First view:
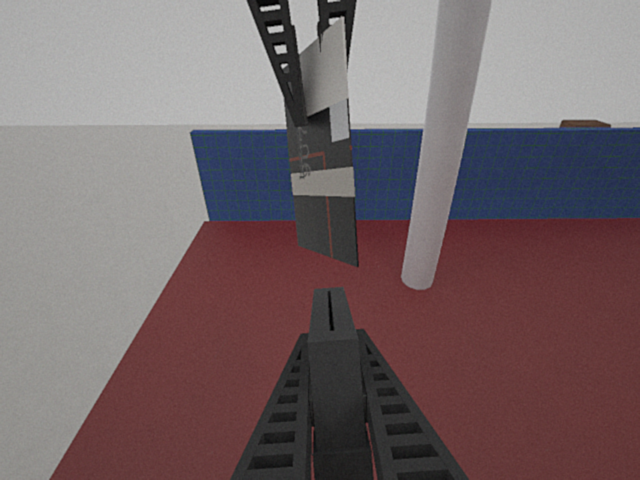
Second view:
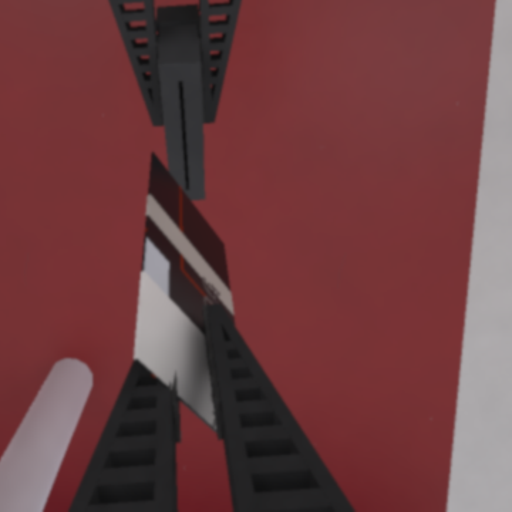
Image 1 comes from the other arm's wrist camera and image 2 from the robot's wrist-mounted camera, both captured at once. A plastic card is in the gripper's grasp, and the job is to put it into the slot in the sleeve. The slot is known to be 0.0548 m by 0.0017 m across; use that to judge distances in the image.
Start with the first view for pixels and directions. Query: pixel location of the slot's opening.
(330, 306)
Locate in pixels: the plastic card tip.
(323, 254)
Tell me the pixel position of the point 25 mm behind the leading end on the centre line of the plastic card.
(319, 200)
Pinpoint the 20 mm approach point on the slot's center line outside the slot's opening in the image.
(326, 258)
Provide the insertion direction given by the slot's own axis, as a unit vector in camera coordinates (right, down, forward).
[0.08, 0.99, 0.08]
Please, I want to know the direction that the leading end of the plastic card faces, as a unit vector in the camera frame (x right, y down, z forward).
[0.08, 0.98, 0.20]
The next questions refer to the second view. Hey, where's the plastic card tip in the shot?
(190, 200)
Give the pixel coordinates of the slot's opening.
(184, 140)
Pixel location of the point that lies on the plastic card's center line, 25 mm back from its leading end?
(192, 243)
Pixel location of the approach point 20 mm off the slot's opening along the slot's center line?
(185, 172)
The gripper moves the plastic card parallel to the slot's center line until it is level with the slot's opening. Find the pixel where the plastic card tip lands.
(188, 169)
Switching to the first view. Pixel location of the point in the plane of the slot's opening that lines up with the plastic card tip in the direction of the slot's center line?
(327, 297)
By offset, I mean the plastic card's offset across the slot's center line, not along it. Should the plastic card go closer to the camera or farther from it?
Closer
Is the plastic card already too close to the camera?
No
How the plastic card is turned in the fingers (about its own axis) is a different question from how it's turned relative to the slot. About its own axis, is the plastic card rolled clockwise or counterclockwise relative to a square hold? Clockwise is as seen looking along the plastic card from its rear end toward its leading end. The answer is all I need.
Counterclockwise
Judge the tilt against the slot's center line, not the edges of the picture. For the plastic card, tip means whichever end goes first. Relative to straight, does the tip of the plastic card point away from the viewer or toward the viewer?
away
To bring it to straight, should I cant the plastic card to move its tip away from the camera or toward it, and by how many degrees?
Tip toward the camera, 6.9°
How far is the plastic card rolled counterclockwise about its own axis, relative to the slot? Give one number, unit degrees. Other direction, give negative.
28.5
